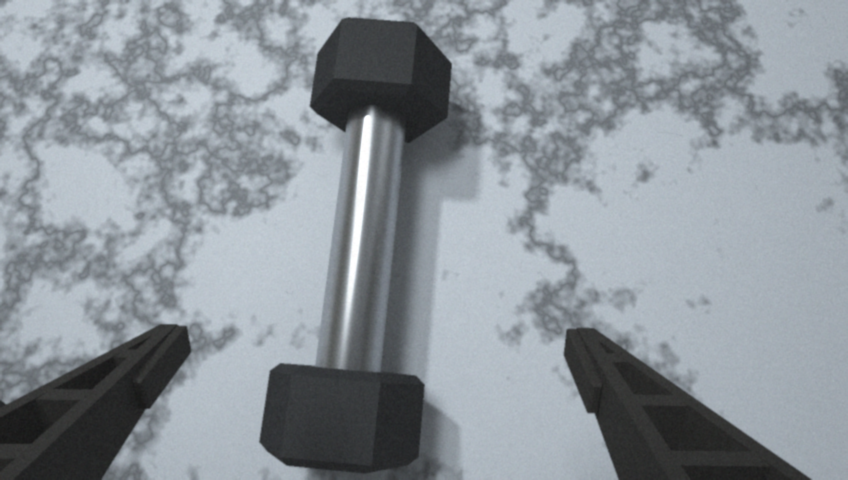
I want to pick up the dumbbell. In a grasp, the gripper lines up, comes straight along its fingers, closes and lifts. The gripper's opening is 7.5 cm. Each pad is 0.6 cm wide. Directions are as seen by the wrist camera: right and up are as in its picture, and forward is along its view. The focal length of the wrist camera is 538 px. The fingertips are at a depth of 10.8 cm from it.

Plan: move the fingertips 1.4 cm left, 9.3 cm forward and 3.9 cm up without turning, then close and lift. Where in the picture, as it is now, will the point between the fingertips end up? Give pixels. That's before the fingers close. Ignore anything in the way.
(360, 189)

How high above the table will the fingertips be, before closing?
3.7 cm

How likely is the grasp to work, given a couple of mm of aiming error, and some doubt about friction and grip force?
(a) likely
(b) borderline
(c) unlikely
c
